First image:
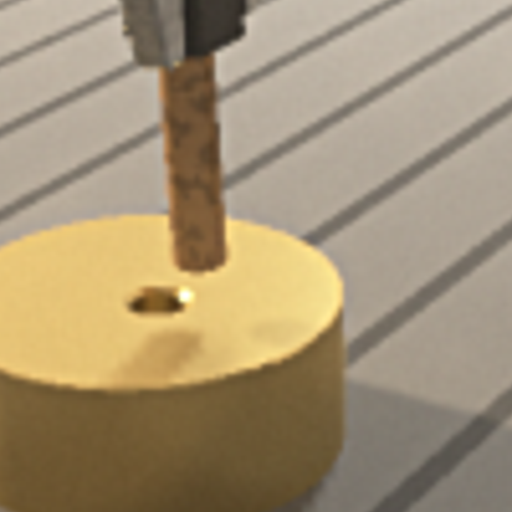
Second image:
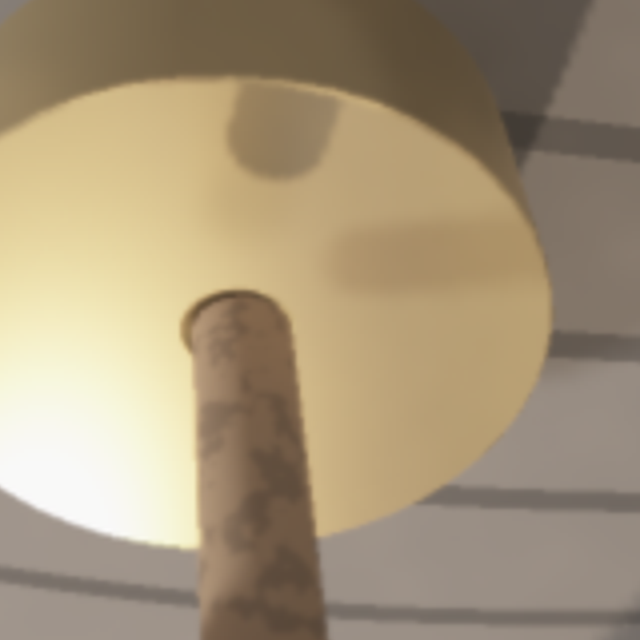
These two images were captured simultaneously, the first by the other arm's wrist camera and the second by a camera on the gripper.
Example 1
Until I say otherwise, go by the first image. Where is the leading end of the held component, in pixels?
(200,260)
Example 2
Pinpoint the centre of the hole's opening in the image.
(157,300)
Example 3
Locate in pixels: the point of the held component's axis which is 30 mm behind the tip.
(188,89)
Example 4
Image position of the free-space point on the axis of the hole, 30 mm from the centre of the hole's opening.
(147,132)
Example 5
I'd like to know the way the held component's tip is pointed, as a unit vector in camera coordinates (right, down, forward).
[0.08, 0.89, 0.45]
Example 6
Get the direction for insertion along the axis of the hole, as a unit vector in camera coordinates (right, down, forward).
[0.06, 0.91, 0.41]
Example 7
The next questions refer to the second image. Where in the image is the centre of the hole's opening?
(237,331)
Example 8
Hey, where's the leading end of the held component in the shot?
(241,332)
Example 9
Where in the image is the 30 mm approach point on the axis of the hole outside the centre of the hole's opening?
(238,578)
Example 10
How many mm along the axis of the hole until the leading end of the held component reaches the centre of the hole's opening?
8.8 mm
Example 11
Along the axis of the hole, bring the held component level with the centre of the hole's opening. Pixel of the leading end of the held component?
(241,268)
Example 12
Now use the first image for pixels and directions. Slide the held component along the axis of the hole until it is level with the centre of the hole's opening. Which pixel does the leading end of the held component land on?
(202,308)
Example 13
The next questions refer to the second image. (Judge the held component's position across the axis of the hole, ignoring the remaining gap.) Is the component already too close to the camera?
Yes
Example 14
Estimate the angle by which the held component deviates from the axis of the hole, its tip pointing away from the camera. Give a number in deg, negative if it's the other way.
0
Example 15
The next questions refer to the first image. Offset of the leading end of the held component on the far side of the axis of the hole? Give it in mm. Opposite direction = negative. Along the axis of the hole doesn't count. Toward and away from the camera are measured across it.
-4.0
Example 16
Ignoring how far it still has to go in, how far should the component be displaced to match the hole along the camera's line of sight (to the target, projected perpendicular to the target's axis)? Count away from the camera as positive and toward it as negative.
+4.0 mm
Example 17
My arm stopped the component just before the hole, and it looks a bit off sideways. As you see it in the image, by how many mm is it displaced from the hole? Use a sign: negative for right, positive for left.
-7.3 mm
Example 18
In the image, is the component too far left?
No
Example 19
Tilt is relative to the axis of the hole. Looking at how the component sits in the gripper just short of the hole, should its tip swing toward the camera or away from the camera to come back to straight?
Its tip should swing 2° toward the camera.
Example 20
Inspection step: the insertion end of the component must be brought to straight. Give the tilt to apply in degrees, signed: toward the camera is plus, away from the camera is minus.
2°
